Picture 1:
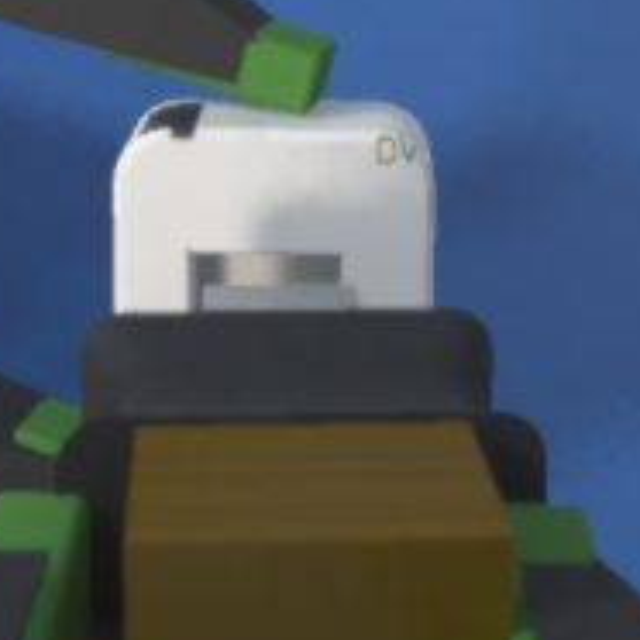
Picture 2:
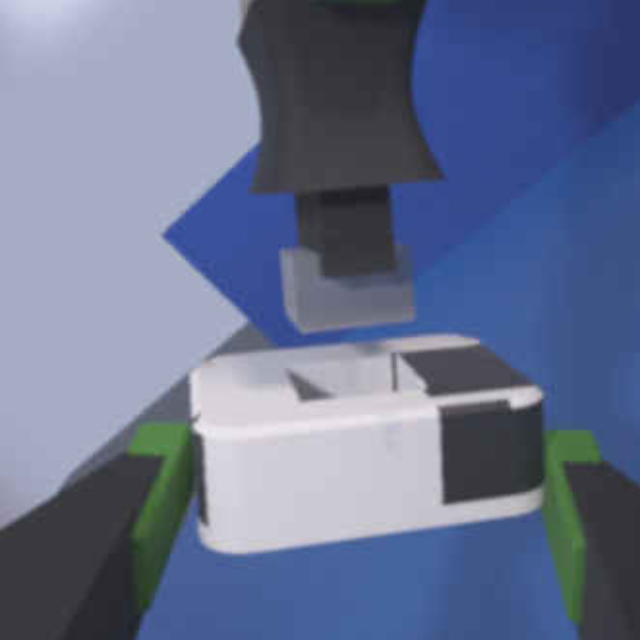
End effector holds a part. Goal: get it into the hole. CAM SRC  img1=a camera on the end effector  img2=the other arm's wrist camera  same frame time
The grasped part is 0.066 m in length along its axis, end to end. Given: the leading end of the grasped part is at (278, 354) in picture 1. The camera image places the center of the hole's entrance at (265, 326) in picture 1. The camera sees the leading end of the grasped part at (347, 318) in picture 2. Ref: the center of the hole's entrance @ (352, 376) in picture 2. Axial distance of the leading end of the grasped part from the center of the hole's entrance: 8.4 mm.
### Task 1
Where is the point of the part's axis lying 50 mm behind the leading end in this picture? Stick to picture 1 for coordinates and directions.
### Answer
(305, 577)
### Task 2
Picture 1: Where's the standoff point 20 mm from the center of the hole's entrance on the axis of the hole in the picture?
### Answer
(255, 396)
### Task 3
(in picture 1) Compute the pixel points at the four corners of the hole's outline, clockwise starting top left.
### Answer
(188, 252), (341, 255), (340, 399), (190, 396)
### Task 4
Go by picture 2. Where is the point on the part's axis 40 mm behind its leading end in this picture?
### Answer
(326, 57)
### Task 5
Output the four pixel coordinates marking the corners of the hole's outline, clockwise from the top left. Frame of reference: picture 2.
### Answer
(285, 366), (396, 355), (426, 388), (301, 401)
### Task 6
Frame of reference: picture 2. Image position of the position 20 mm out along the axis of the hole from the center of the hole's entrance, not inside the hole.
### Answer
(347, 244)
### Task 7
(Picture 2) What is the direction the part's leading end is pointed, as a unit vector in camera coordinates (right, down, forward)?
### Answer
[0.08, 1.00, -0.01]
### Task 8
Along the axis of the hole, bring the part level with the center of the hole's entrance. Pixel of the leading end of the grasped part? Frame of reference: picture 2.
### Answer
(349, 372)
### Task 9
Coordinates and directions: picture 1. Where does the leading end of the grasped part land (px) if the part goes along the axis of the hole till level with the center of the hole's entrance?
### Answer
(281, 326)
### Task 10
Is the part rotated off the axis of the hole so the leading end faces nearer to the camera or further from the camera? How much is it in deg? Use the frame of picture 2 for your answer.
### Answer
Nearer, 5°
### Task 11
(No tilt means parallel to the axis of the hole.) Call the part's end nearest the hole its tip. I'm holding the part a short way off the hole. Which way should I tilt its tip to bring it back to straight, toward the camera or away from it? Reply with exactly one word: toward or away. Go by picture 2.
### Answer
away
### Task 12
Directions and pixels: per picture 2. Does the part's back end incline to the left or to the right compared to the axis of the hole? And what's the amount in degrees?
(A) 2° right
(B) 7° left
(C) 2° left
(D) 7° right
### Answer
C
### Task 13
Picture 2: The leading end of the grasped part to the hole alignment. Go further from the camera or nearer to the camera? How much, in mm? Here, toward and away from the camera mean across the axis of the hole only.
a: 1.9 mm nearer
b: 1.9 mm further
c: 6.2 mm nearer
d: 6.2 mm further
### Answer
a
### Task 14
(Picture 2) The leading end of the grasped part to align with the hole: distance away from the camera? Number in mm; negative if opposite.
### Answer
-1.9
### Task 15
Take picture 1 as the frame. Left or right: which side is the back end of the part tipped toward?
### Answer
Right
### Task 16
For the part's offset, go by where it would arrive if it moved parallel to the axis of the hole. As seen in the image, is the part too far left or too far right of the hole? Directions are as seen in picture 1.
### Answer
Too far right
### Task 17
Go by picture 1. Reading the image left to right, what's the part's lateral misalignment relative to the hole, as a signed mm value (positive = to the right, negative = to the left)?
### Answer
+1.9 mm
